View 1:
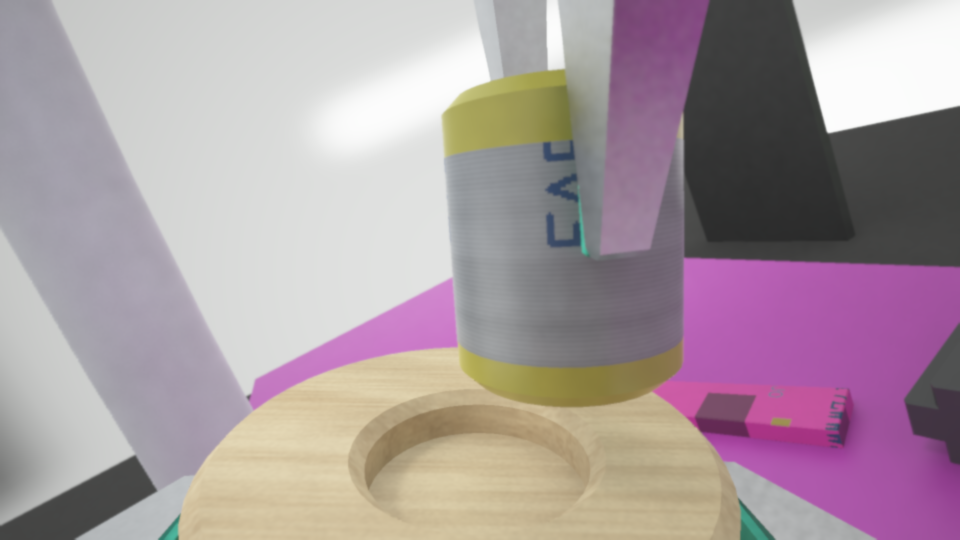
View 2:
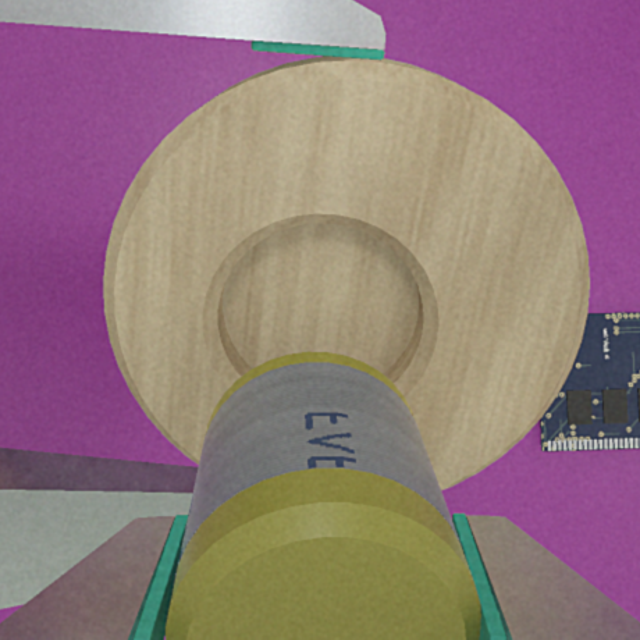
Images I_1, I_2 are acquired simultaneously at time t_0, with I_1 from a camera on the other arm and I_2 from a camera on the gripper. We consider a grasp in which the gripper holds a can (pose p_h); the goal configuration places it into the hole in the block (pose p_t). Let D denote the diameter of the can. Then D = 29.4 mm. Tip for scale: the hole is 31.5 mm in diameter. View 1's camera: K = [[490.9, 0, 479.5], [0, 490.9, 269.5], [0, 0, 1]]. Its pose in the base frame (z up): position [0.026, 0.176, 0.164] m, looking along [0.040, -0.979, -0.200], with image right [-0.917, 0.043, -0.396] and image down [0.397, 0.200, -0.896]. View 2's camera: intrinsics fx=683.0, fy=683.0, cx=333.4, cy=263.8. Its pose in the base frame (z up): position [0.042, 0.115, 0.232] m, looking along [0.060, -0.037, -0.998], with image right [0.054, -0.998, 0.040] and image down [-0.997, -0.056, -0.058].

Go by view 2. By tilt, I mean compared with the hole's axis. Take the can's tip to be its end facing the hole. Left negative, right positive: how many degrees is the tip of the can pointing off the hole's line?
-3°

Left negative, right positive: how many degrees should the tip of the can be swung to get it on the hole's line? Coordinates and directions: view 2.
3°

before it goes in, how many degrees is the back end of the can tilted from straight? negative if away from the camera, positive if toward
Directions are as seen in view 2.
+3°

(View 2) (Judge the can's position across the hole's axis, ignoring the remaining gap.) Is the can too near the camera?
No

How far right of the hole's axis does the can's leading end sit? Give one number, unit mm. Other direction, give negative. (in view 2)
-1

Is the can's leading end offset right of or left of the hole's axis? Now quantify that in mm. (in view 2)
left, 1 mm
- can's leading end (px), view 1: (567, 367)
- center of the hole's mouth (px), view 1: (477, 443)
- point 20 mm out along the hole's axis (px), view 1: (476, 307)
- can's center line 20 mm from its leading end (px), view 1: (561, 221)
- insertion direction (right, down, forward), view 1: [0.00, 0.98, 0.20]
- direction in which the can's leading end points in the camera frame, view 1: [0.06, 0.99, 0.15]
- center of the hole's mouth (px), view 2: (320, 327)
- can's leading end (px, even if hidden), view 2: (311, 442)
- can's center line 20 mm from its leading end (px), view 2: (318, 537)
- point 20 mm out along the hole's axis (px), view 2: (320, 397)
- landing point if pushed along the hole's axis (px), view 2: (312, 399)
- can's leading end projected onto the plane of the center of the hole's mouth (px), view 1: (564, 443)

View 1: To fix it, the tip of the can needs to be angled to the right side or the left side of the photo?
It needs to be angled to the left side.

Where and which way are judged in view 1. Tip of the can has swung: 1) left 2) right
2
